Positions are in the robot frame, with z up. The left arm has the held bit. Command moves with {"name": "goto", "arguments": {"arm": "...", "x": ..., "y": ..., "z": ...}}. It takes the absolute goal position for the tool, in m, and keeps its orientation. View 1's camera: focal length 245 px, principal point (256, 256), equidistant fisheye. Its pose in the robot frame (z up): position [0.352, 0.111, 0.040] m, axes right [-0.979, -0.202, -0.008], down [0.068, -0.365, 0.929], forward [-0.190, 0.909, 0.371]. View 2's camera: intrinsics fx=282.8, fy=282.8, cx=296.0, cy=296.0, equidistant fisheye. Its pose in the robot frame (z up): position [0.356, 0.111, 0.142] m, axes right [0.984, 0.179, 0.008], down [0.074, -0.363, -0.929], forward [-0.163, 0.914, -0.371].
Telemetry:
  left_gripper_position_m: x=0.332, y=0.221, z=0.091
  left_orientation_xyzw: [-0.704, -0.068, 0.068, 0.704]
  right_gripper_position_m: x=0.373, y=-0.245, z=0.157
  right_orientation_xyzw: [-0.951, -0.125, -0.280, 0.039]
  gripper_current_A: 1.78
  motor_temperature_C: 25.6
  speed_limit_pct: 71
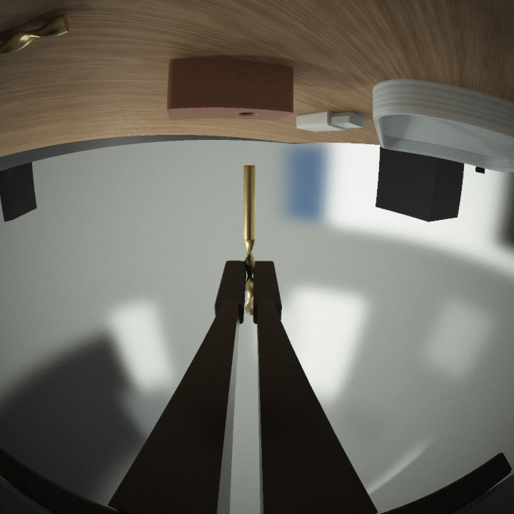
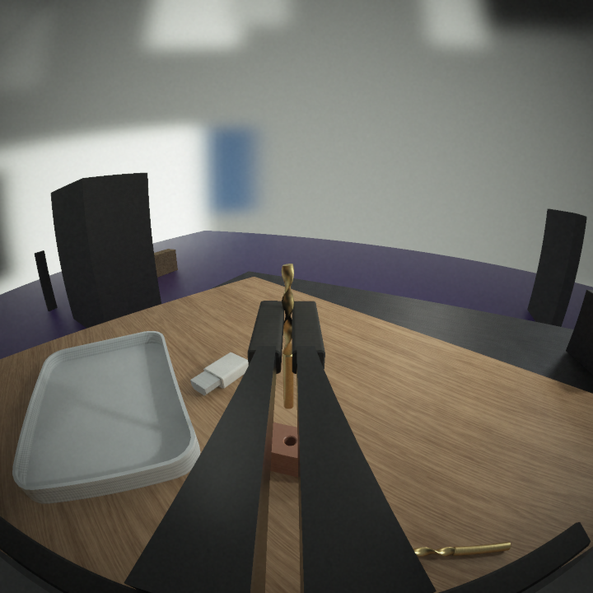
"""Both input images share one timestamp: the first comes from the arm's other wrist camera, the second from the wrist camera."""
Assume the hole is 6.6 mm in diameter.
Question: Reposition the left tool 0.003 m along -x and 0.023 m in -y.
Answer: {"name": "goto", "arguments": {"arm": "left", "x": 0.329, "y": 0.198, "z": 0.091}}
